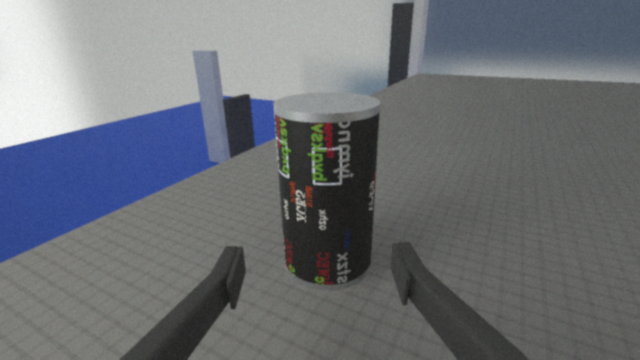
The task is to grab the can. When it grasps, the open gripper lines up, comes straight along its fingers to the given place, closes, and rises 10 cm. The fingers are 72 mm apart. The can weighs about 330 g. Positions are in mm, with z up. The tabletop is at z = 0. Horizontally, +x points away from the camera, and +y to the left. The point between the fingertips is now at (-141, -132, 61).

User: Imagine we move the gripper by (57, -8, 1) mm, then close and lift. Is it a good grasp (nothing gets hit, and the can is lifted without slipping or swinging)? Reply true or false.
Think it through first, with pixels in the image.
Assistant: Open fingertips: (274, 201) and (386, 199)
Their height above the table: 62 mm
Way in: clear.
The fingers overlap it by 14 mm from their tips.
They meet a corner or a slope.
That's too steep for friction to hold.
Answer: false

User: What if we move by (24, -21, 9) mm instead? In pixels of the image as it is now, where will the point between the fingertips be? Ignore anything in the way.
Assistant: (356, 215)
